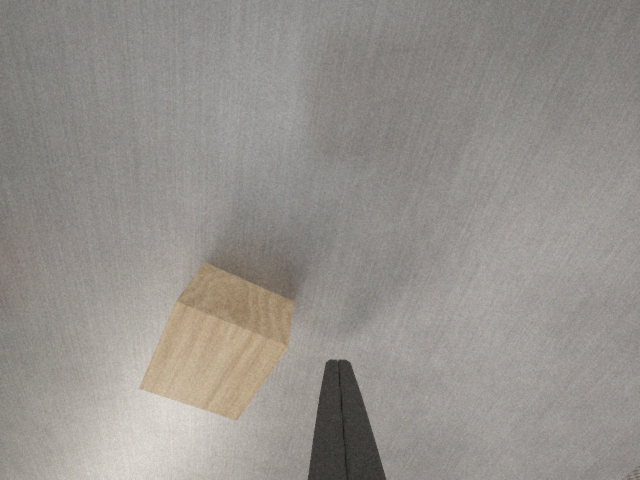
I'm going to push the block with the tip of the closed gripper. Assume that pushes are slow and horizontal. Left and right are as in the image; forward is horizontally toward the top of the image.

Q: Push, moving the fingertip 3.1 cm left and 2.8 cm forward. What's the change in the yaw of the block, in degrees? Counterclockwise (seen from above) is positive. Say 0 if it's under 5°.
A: 32

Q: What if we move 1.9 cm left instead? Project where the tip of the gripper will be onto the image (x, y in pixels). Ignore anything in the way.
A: (291, 362)

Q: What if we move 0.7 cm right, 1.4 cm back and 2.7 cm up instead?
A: (361, 455)
